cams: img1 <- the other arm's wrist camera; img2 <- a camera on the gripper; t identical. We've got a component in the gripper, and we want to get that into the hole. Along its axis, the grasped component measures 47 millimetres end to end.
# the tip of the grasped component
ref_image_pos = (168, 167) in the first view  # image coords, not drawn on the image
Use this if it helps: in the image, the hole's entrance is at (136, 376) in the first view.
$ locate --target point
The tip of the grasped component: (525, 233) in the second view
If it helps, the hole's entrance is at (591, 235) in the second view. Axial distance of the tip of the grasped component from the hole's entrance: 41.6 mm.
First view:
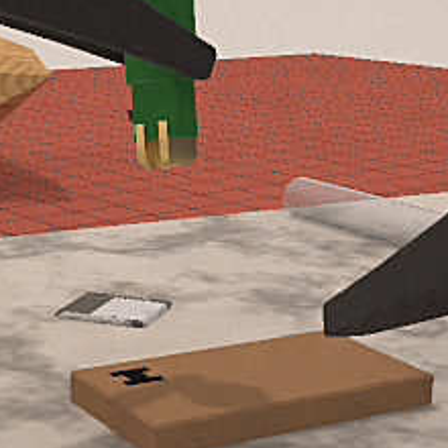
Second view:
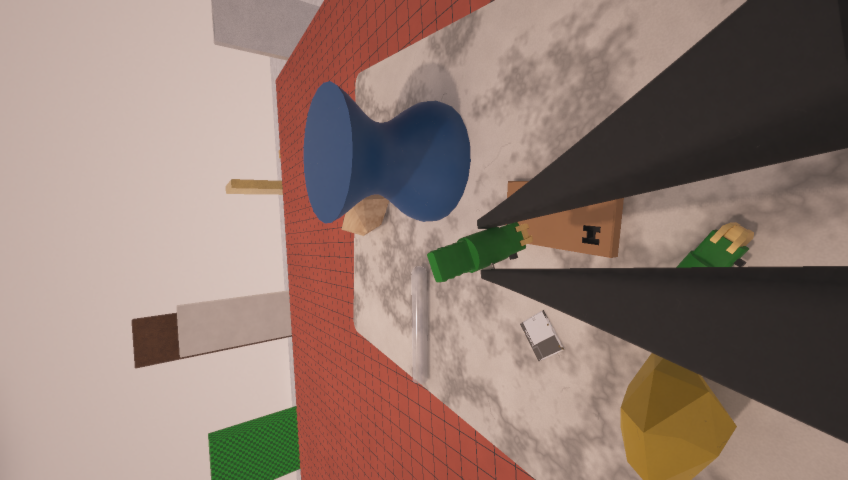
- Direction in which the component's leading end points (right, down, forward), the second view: [0.82, -0.27, 0.51]
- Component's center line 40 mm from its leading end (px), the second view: (450, 261)
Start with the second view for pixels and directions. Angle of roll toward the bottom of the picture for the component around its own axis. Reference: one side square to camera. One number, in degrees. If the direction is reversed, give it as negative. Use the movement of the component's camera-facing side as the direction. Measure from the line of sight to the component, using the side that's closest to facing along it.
+4.9
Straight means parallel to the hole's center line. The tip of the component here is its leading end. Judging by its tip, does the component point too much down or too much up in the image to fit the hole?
up
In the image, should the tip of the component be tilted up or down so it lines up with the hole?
down
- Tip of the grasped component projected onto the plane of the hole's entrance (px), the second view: (581, 229)
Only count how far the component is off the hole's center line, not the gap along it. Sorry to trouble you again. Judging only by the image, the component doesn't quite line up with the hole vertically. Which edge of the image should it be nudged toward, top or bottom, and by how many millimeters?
Bottom, 3.1 mm
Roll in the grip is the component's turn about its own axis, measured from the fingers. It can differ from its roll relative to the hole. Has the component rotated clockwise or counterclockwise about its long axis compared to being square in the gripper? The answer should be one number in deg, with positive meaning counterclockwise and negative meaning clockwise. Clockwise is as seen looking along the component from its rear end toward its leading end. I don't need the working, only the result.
+4.8
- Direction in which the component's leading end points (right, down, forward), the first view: [0.07, 0.99, 0.13]
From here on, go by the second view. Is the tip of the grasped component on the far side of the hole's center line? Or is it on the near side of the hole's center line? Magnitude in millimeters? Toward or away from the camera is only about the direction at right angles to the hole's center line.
Far side, 4.4 mm
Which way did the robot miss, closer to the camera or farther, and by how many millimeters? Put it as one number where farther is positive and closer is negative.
+4.4 mm
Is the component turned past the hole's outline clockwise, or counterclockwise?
counterclockwise
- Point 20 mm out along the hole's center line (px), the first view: (138, 278)
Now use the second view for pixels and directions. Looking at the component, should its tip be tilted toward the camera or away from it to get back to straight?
away
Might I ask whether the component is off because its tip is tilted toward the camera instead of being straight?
Yes
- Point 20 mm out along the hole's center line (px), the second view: (566, 237)
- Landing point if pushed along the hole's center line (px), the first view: (163, 375)
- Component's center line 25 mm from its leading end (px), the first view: (159, 30)
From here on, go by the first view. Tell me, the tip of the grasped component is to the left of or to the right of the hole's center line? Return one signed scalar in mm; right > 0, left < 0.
+5.4
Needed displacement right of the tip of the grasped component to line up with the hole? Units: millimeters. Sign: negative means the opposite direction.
-5.4
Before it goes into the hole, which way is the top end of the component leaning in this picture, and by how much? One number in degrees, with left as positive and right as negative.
4.9°
